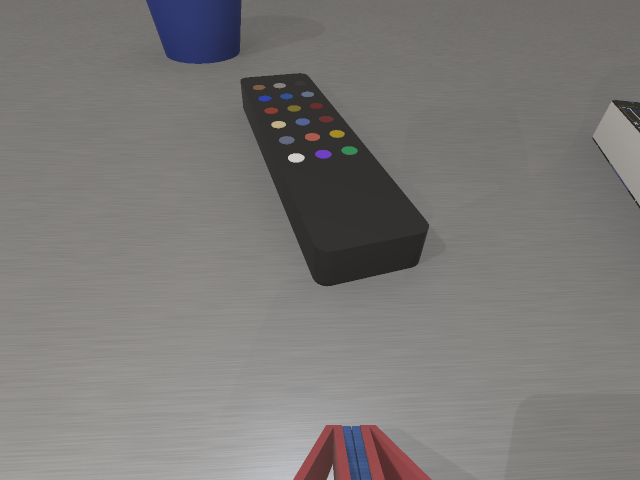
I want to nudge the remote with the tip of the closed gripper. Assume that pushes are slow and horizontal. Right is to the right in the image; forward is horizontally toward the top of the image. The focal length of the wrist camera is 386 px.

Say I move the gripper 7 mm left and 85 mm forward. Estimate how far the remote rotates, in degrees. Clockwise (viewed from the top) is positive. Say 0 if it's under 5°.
0

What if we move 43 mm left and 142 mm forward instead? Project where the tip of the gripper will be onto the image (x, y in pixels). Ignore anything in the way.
[246, 137]

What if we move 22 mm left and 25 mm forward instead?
[264, 344]

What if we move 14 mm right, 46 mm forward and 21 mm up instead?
[398, 238]

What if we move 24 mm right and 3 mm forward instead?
[452, 430]
